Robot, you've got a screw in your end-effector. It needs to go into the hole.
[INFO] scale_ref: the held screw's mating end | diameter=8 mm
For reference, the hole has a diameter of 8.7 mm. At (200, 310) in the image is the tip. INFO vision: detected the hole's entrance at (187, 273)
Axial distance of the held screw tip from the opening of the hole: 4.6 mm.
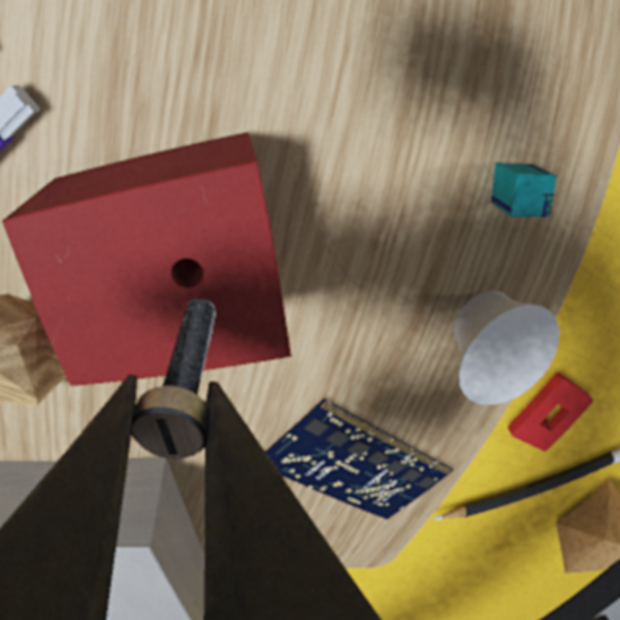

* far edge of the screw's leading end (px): (199, 322)
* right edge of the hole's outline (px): (203, 275)
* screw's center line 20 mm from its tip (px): (188, 359)
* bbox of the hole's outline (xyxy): [170, 258, 203, 287]
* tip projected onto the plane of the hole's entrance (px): (201, 301)
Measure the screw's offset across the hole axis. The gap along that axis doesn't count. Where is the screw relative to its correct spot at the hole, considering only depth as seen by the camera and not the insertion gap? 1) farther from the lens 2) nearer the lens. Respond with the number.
1
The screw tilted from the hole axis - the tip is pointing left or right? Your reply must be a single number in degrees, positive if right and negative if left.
+5
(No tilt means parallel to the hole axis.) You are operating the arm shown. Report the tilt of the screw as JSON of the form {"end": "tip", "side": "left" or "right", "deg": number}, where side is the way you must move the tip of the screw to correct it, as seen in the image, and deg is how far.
{"end": "tip", "side": "left", "deg": 5}
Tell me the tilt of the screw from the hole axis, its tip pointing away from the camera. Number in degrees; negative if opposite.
-4
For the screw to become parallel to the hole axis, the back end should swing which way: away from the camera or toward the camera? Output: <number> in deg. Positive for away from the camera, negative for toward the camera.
-4
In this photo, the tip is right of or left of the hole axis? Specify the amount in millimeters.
5 mm right
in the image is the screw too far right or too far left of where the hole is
too far right
